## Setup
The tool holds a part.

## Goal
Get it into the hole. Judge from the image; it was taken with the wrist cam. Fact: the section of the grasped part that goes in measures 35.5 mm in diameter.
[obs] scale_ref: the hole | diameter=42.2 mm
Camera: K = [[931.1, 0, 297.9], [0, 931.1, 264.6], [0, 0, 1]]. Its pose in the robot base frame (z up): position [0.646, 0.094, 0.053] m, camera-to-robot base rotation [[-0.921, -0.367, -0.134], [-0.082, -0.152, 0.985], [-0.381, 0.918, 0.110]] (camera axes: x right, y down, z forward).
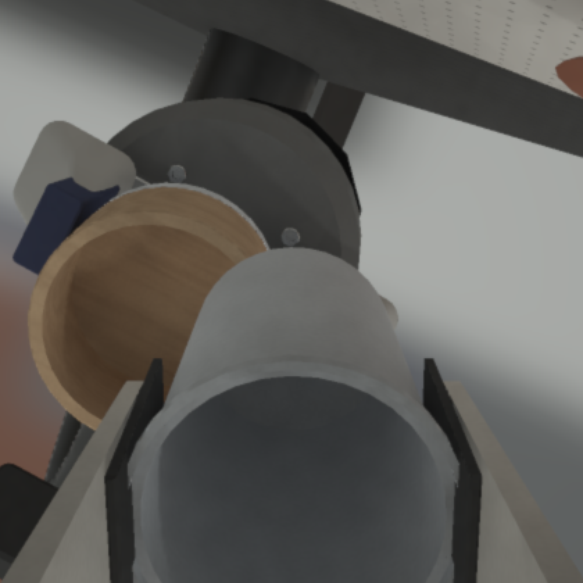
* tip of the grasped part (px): (293,342)
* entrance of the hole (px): (151,331)
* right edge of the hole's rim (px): (258,355)
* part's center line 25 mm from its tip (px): (293,396)
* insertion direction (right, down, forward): [-0.01, -0.24, 0.97]
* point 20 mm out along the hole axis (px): (134,368)
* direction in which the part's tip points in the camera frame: [-0.01, -0.25, 0.97]
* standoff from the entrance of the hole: 11.2 mm
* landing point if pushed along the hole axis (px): (293,323)
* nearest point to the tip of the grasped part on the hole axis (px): (142,351)
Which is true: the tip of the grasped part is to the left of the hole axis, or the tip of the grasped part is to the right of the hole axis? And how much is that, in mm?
right, 26.1 mm
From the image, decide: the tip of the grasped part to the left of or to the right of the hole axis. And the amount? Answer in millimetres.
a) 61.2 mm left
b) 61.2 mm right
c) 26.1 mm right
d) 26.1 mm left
c
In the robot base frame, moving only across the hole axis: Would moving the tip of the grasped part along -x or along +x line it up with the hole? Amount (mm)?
+x, 24.5 mm
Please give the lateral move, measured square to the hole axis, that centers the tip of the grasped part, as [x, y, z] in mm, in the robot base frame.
[24.5, 2.2, 11.9]
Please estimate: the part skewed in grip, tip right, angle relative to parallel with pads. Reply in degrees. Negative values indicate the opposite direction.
0
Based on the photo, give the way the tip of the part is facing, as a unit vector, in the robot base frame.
[-0.03, 0.99, -0.12]
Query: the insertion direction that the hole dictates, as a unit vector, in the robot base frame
[-0.03, 0.99, -0.11]
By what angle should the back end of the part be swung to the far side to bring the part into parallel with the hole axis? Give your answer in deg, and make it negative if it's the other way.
-1
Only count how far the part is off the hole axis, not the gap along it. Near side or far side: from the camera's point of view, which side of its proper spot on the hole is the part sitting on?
Near side
